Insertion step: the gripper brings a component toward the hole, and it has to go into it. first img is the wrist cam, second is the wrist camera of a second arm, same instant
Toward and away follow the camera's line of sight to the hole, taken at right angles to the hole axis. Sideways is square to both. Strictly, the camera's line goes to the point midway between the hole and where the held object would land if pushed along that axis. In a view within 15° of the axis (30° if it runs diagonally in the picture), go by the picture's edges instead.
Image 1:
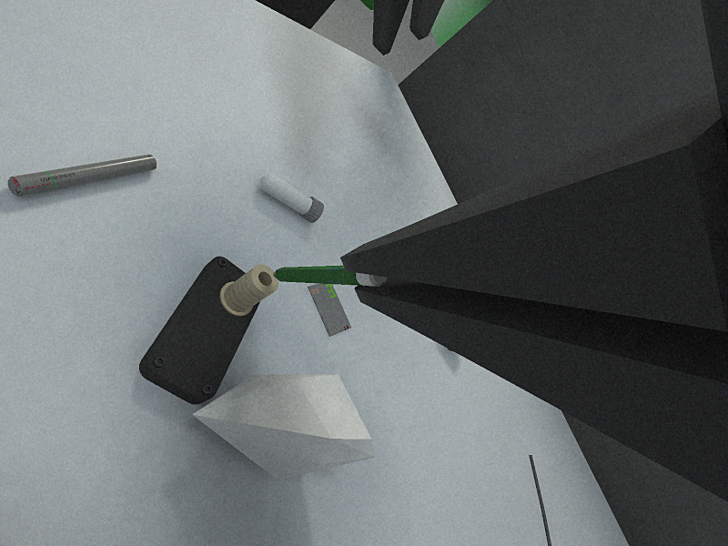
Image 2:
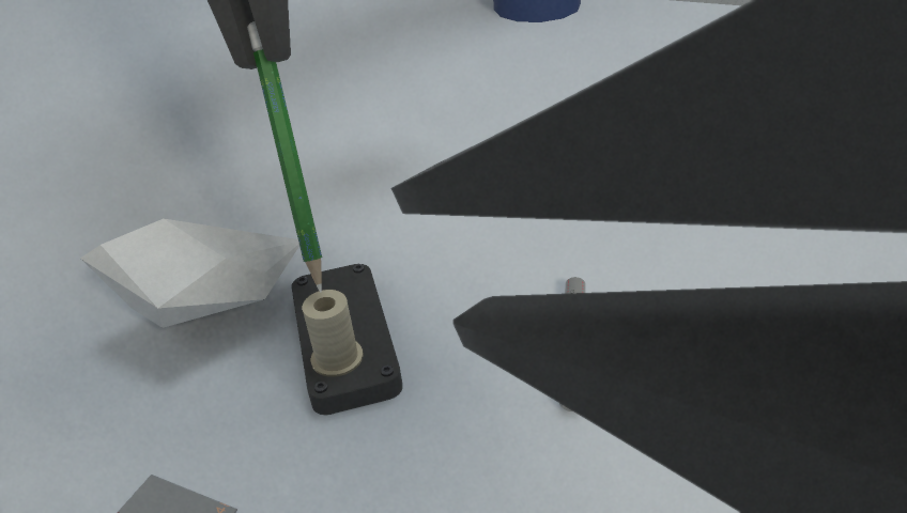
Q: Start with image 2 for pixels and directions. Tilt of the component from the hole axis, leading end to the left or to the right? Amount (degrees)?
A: 0°

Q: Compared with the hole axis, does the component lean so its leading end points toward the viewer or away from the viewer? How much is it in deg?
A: 31° toward

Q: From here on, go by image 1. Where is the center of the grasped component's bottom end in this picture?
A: (272, 274)

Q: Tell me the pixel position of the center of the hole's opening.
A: (265, 278)

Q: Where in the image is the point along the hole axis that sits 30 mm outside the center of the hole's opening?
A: (299, 254)

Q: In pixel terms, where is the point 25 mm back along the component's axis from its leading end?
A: (289, 274)

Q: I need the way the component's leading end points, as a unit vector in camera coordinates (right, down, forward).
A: [-0.53, 0.00, 0.85]

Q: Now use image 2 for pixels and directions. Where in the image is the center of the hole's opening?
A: (324, 304)

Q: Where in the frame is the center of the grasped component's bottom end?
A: (320, 292)

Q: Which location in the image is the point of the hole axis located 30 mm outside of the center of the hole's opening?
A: (309, 242)

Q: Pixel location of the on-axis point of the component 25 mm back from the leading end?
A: (305, 229)

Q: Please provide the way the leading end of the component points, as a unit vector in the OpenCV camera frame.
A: [0.21, 0.97, 0.12]

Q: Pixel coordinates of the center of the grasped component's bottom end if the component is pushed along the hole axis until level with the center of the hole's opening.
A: (323, 304)

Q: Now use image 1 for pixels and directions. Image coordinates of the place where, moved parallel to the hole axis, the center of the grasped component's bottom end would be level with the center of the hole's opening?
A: (265, 279)

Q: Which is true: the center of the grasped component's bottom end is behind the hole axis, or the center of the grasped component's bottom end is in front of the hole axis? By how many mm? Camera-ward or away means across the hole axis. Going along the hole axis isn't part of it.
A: 0.2 mm behind
